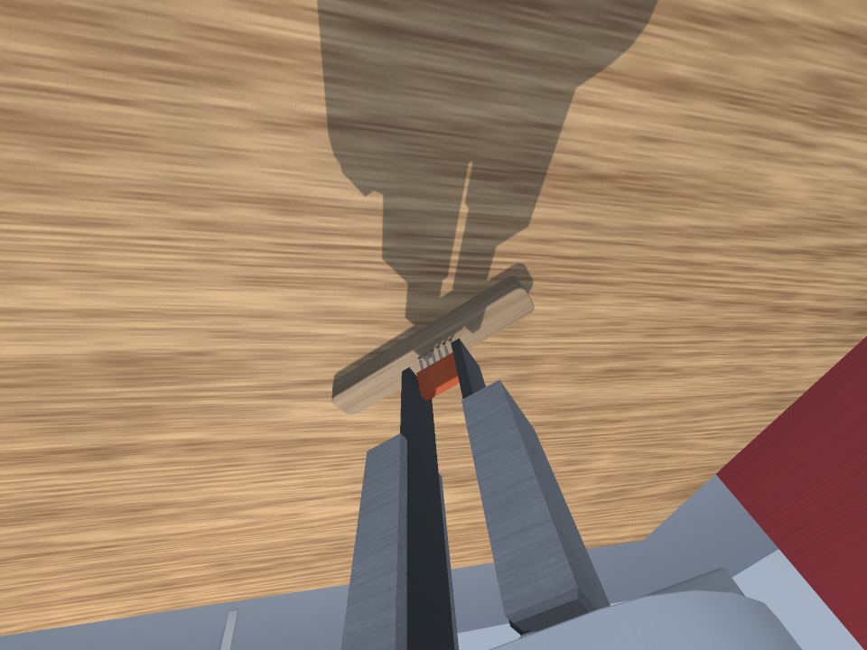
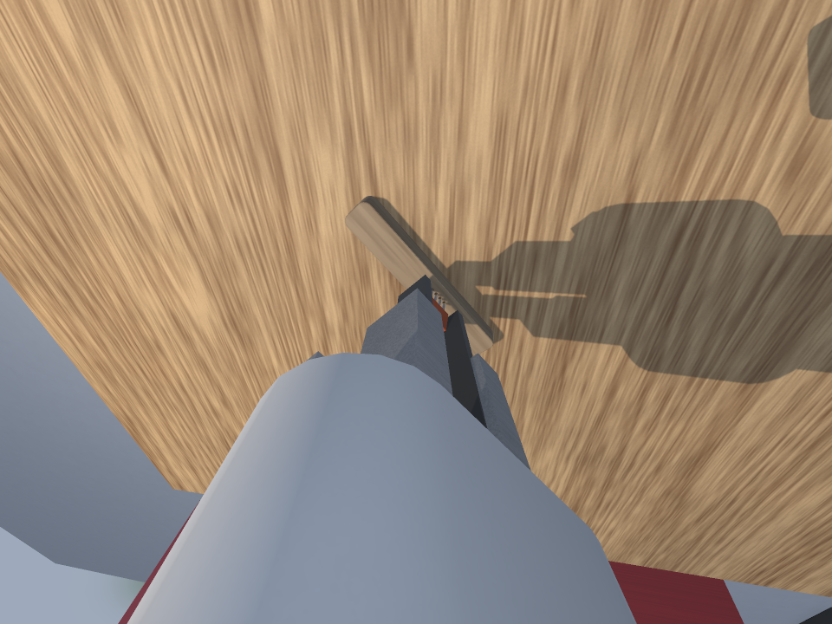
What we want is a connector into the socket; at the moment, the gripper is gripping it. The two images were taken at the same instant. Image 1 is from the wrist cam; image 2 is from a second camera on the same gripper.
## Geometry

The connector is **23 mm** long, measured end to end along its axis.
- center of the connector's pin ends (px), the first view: (435, 351)
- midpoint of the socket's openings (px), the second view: (434, 291)
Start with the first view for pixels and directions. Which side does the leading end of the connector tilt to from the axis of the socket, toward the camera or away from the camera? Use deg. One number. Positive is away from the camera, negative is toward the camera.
0
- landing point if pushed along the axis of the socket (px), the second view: (434, 292)
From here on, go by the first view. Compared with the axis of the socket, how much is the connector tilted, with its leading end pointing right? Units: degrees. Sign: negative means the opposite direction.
0
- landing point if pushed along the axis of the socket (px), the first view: (434, 348)
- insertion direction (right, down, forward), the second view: [0.16, -0.56, 0.81]
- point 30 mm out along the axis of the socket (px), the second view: (426, 324)
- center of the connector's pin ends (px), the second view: (433, 294)
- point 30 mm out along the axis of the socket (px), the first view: (447, 396)
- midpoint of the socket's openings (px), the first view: (434, 349)
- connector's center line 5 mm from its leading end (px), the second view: (432, 298)
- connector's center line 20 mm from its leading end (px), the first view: (444, 382)
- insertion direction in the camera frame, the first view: [-0.17, -0.61, 0.78]
